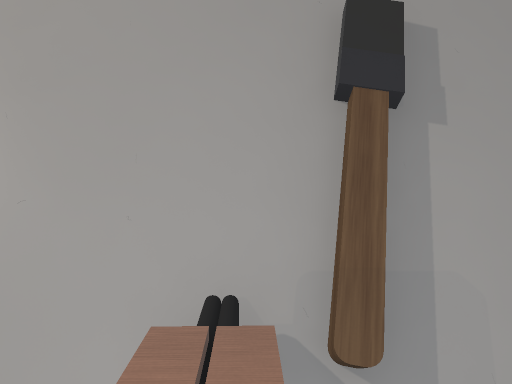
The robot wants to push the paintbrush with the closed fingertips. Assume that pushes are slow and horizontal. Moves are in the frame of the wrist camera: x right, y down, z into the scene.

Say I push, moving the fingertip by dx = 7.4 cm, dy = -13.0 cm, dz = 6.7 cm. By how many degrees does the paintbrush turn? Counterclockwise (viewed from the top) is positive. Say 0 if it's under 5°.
-12

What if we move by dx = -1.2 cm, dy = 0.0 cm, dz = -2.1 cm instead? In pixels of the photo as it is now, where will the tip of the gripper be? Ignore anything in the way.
(179, 343)

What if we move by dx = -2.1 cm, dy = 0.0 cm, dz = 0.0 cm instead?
(168, 321)
